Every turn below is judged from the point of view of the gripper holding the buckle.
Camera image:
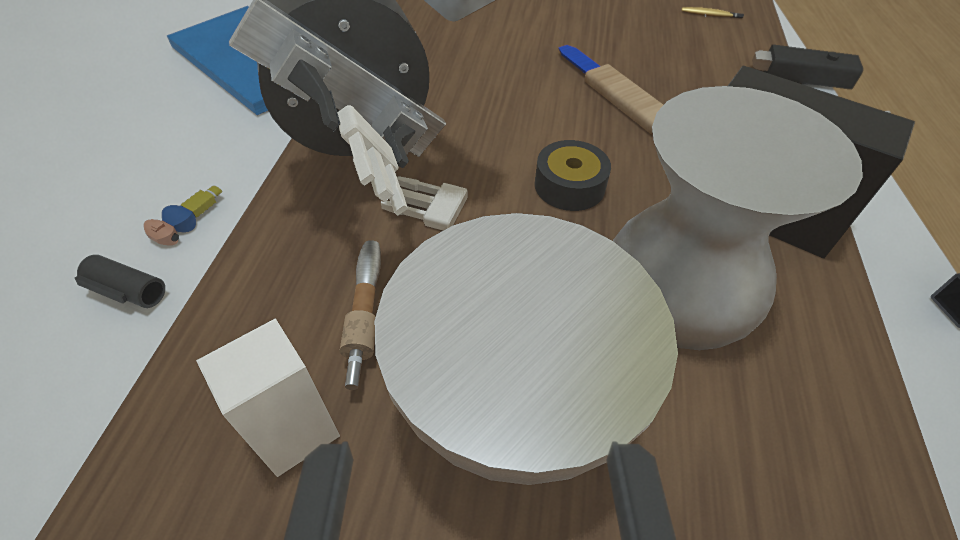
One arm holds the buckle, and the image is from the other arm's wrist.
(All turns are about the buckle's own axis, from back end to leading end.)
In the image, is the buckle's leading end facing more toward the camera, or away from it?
toward

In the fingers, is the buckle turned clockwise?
no

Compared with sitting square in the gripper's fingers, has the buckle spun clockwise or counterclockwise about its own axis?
counterclockwise
